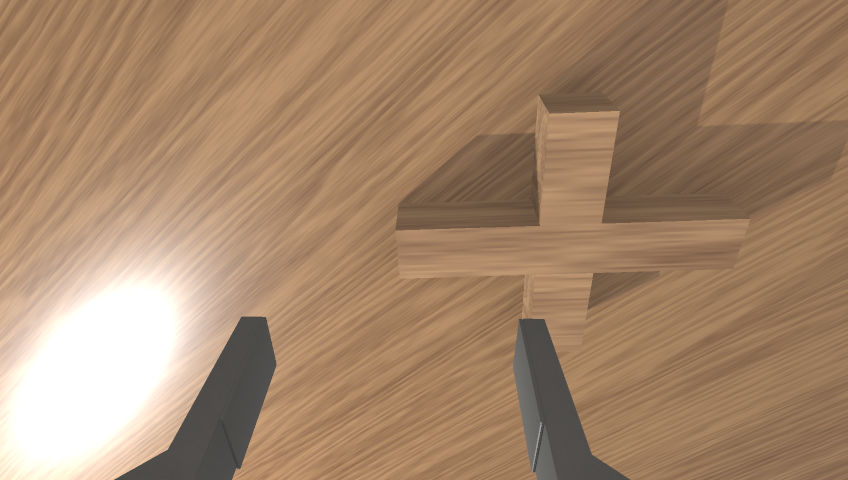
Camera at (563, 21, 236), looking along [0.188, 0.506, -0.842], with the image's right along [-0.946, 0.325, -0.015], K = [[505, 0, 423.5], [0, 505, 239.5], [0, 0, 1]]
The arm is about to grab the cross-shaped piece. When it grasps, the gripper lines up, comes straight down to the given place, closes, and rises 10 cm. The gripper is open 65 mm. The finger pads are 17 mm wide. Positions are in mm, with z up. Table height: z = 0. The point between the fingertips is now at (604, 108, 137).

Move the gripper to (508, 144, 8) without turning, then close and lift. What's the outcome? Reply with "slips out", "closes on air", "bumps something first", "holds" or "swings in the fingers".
bumps something first

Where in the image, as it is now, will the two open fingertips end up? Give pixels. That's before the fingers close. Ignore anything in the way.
(554, 159) and (689, 160)

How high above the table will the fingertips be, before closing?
8 mm

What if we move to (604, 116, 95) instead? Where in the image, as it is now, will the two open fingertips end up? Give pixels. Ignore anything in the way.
(316, 271) and (504, 273)

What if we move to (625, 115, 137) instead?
(216, 377) and (445, 380)

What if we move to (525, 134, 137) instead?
(584, 342) and (833, 344)

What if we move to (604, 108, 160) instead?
(245, 410) and (529, 413)
